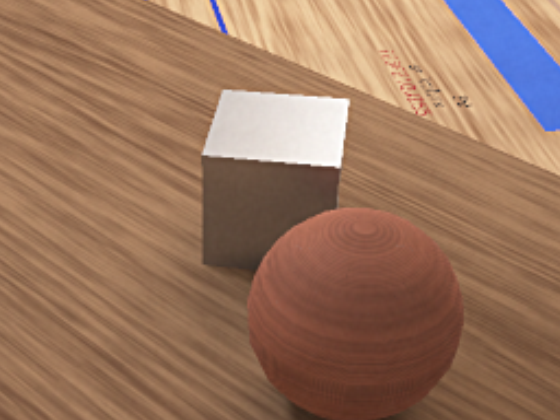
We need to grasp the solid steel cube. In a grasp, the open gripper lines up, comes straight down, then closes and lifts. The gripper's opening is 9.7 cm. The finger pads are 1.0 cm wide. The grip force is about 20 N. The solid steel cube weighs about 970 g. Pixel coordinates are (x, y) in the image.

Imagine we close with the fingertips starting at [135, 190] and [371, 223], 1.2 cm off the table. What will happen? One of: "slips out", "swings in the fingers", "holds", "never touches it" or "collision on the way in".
holds
